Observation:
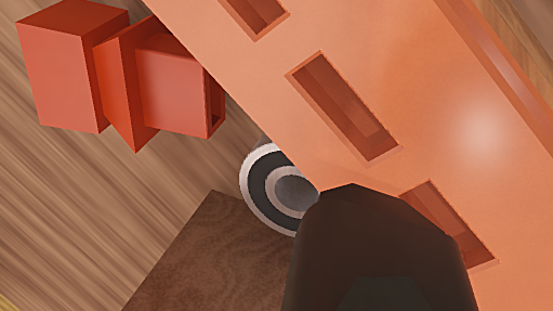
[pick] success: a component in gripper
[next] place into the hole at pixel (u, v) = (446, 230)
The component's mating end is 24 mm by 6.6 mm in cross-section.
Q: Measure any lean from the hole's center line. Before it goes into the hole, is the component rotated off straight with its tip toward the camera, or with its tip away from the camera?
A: It's rotated with its tip away from the camera.
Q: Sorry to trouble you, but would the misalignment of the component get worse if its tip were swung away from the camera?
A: Yes
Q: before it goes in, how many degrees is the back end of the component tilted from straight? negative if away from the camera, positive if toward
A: +13°
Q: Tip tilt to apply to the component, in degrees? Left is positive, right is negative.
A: -12°
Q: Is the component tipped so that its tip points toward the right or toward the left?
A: Its tip points toward the left.
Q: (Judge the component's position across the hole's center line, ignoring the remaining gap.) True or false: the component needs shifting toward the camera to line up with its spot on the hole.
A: False
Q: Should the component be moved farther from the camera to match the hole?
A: Yes
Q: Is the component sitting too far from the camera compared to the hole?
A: No
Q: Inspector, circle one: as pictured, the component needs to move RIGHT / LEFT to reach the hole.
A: Right
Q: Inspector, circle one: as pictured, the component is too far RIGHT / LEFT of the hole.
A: Left
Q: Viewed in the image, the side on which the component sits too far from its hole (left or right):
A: Left
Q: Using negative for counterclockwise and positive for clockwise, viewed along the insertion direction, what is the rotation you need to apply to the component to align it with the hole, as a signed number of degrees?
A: +30°
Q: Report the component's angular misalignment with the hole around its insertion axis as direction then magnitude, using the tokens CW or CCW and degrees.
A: CCW 30
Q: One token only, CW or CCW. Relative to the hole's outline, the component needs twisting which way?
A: CW
